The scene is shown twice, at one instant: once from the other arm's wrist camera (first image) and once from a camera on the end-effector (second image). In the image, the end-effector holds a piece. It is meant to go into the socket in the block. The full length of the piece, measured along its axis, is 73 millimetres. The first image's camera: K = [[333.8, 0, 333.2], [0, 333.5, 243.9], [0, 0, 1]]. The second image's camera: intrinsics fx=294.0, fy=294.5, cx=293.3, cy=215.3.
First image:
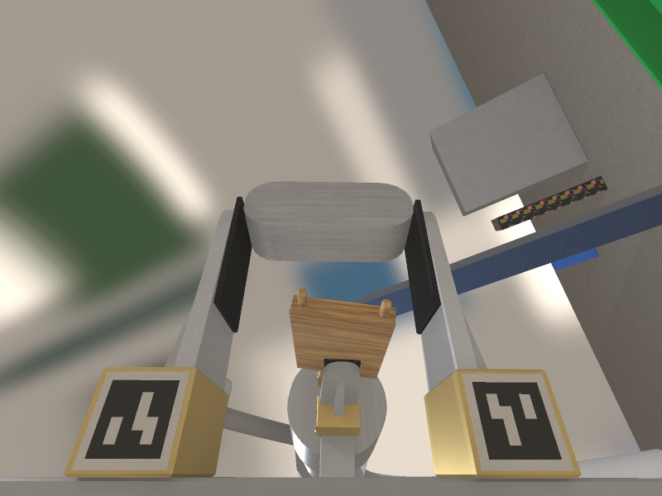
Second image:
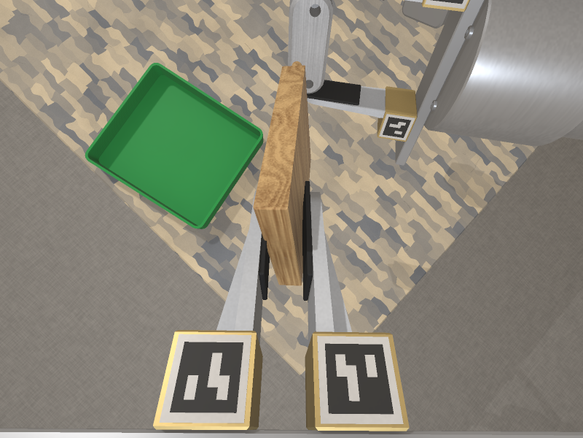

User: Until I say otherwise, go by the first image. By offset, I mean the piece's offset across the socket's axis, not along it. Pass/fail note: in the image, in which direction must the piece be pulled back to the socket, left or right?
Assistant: Left
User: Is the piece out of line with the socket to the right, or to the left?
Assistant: right
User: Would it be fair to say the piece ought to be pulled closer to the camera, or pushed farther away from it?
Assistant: pulled
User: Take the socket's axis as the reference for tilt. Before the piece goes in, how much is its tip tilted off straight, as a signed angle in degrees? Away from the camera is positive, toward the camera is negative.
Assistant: -4°
